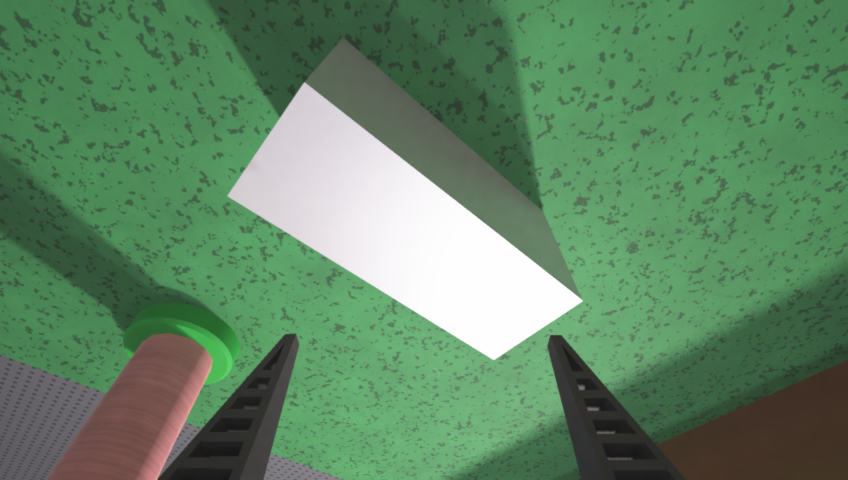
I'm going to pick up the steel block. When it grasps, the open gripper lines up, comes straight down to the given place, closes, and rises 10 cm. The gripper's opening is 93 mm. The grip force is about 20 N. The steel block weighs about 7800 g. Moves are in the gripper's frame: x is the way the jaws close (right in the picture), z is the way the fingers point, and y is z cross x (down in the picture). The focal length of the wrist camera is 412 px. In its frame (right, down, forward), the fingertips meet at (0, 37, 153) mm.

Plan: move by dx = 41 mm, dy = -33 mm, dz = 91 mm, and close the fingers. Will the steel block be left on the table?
Yes.

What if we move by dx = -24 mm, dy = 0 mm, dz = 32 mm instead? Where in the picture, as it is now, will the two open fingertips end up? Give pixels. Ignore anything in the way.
(261, 281) and (475, 282)

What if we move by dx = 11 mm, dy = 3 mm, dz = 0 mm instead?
(329, 345) and (576, 346)
